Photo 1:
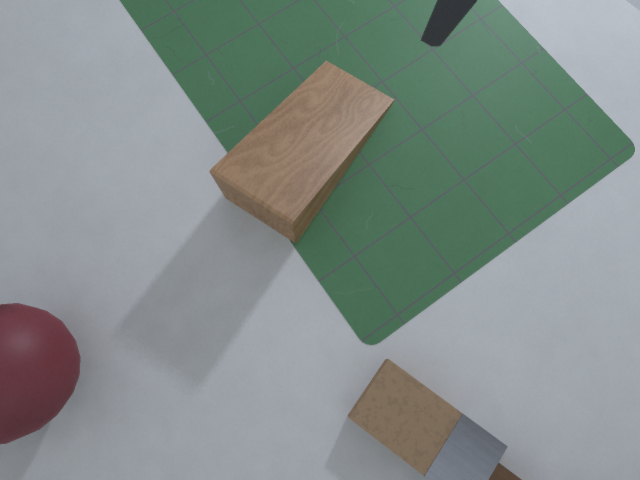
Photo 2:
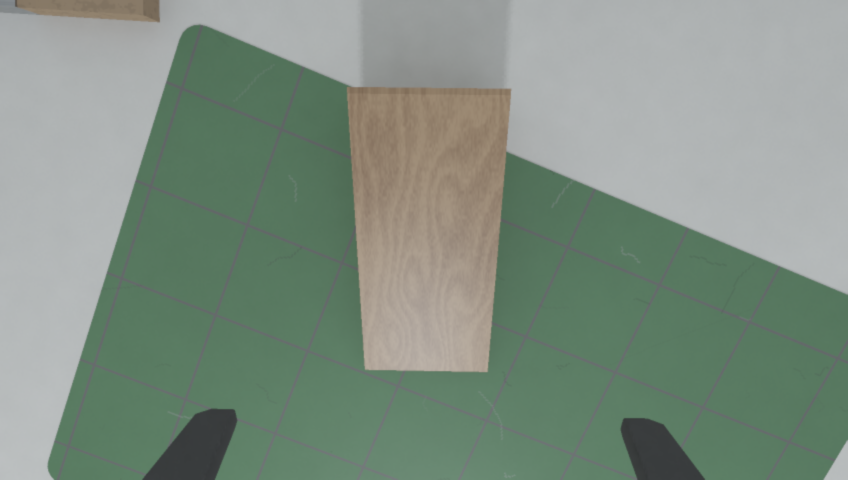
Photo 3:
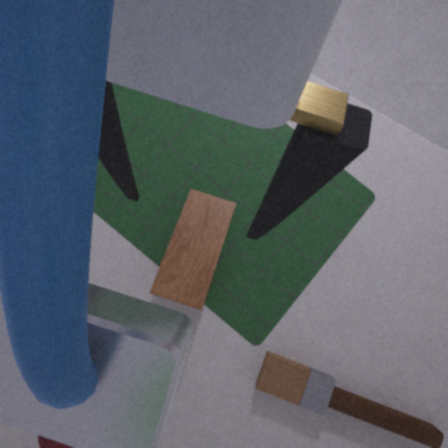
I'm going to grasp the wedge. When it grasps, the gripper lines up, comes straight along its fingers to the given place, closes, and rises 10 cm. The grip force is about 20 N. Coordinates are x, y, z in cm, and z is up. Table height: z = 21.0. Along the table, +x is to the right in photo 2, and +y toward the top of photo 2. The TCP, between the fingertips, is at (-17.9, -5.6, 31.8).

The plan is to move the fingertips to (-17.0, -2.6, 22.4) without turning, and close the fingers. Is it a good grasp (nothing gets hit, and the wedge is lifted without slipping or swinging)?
Yes.

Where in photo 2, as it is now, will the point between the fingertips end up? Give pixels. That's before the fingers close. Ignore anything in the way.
(453, 218)

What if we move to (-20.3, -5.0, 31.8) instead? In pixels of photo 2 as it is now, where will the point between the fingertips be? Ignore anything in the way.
(312, 392)

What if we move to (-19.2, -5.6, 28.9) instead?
(380, 365)

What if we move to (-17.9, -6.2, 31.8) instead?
(428, 444)

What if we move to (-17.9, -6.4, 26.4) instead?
(429, 355)

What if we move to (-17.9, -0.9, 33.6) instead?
(427, 210)

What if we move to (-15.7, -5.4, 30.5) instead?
(522, 382)

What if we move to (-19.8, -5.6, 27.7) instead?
(361, 347)

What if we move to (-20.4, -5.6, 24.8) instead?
(355, 316)
